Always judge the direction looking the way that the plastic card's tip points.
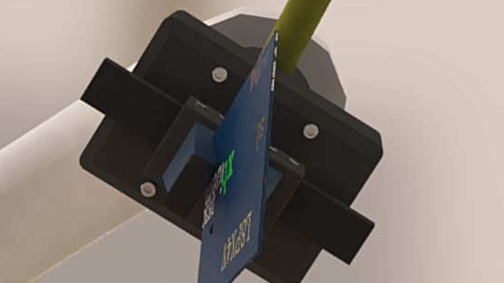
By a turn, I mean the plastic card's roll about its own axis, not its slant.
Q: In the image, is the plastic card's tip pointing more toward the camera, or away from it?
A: toward
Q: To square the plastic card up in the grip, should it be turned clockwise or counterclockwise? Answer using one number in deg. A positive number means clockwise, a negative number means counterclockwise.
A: -25
